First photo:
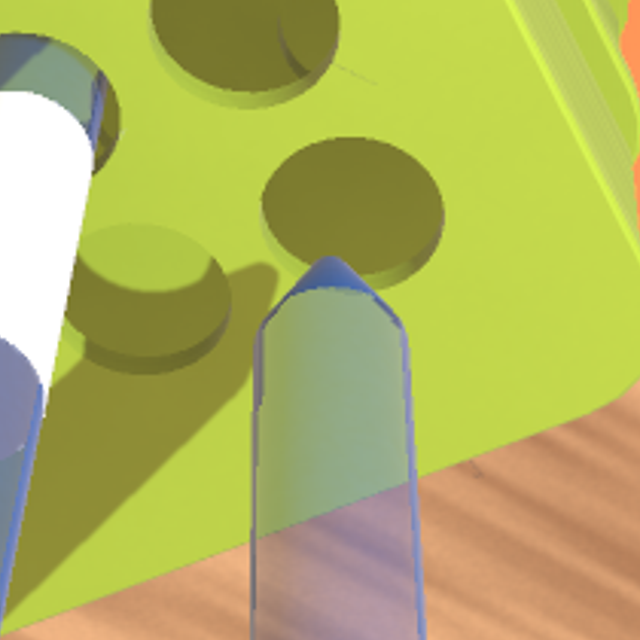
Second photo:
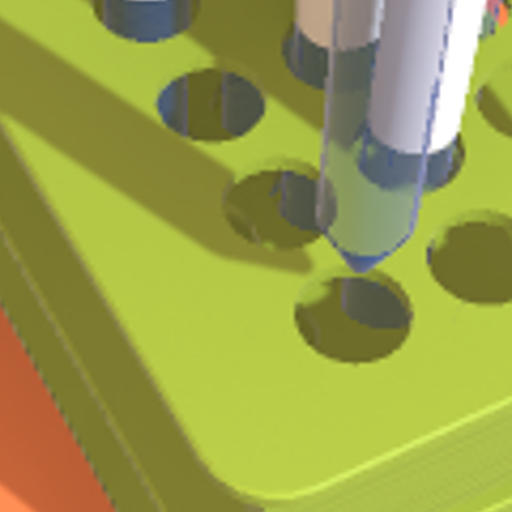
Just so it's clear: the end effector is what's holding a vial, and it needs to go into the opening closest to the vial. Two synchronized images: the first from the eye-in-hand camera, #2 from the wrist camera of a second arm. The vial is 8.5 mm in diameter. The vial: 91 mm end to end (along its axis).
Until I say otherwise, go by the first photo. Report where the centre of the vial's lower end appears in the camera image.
[329, 271]

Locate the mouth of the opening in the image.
[352, 216]

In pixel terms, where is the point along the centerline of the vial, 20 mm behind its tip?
[334, 494]

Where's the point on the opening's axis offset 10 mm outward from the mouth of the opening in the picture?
[347, 311]

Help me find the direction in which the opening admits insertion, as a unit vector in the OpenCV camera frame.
[-0.04, -0.51, 0.86]

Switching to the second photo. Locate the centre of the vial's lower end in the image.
[360, 262]

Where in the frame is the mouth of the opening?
[353, 313]

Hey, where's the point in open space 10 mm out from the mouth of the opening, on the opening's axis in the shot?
[363, 247]

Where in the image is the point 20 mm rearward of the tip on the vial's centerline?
[378, 121]

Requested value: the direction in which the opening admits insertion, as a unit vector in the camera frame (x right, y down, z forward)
[-0.03, 0.46, 0.89]

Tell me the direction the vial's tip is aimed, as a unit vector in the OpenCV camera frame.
[-0.01, 0.42, 0.91]

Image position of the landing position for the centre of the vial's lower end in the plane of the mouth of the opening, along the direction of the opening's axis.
[354, 303]

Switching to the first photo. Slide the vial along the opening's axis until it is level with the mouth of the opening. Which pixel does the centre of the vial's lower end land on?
[333, 213]

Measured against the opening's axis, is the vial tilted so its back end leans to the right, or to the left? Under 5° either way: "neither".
neither

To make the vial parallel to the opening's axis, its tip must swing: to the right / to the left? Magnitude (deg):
right, 3°

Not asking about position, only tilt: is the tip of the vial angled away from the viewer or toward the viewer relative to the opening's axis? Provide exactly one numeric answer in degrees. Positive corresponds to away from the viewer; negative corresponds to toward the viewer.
-1

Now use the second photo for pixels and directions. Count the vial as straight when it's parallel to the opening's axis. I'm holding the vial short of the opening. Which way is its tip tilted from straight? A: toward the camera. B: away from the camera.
B
